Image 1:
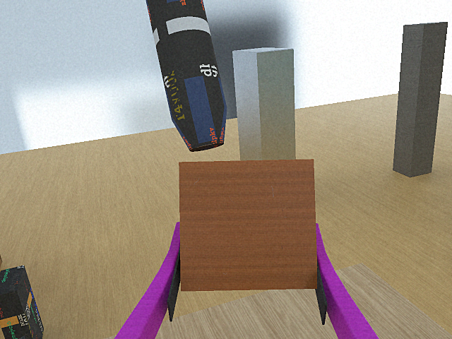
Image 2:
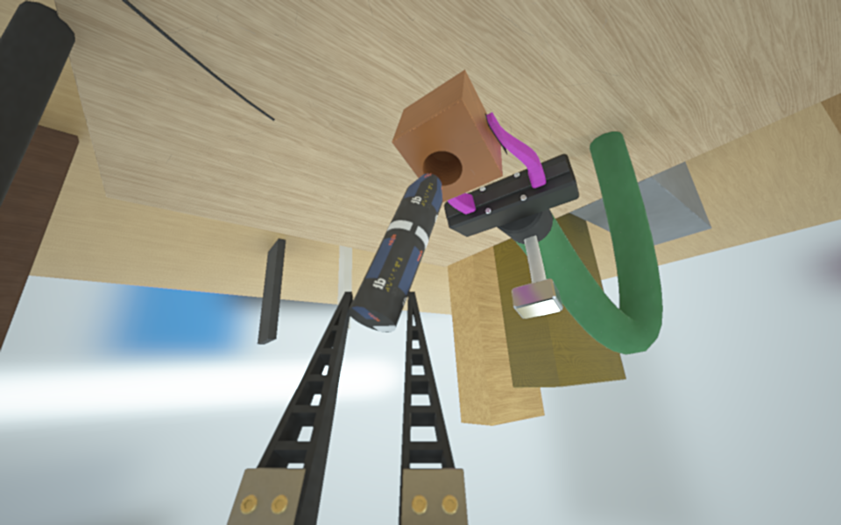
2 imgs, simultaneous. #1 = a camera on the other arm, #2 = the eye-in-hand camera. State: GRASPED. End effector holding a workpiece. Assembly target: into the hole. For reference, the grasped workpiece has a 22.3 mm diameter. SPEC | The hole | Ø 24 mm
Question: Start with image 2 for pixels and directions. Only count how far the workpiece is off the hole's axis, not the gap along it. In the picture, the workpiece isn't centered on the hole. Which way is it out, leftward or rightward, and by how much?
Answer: Leftward, 6 mm
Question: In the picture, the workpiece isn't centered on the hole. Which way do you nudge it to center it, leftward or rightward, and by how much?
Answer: Rightward, 6 mm
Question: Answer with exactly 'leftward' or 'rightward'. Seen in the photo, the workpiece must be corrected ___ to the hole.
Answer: rightward
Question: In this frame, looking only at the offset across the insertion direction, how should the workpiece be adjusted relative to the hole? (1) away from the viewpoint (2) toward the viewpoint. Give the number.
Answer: 2
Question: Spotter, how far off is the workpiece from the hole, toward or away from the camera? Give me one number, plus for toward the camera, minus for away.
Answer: -6 mm
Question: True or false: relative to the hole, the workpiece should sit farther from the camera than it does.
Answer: False
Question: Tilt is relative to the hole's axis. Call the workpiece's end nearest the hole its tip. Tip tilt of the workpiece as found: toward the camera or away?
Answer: As found, the tip is tilted 7° toward the camera.
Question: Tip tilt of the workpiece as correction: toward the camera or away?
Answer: As correction, the tip should be tilted 7° away from the camera.
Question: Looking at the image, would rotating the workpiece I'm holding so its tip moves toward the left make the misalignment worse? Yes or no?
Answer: No
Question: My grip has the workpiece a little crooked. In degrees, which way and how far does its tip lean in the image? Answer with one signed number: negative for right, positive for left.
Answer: -9°
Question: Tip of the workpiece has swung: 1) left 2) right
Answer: 2
